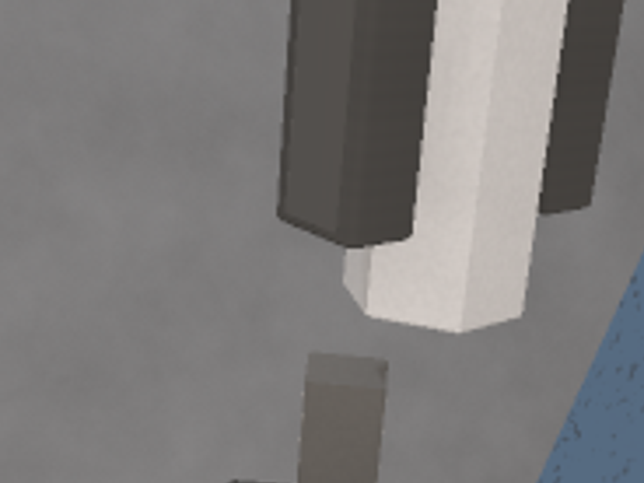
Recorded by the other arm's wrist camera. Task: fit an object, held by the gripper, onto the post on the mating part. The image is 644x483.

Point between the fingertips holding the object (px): (443, 212)

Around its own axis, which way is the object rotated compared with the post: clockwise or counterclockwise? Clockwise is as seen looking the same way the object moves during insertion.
Clockwise

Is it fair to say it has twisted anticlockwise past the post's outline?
No

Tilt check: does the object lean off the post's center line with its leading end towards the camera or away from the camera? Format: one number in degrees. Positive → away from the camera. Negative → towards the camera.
0
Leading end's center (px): (431, 301)
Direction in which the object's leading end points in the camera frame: [-0.12, 0.90, 0.43]
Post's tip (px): (347, 370)

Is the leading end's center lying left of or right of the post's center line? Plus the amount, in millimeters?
Right, 9 mm

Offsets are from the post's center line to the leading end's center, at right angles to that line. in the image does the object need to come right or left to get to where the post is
left
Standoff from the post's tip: 9 mm

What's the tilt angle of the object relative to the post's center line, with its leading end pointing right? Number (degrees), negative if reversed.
0
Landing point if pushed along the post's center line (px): (422, 375)
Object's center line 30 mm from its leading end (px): (462, 34)
